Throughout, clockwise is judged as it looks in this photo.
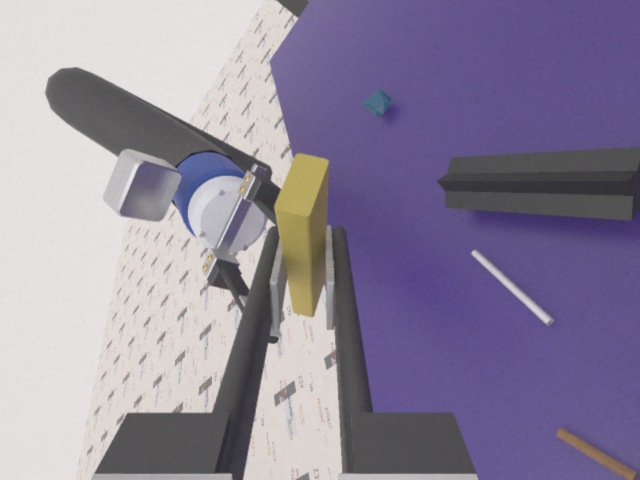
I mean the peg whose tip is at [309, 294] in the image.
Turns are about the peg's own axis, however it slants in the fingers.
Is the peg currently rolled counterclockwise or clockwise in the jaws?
Clockwise
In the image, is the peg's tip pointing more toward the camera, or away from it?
Away
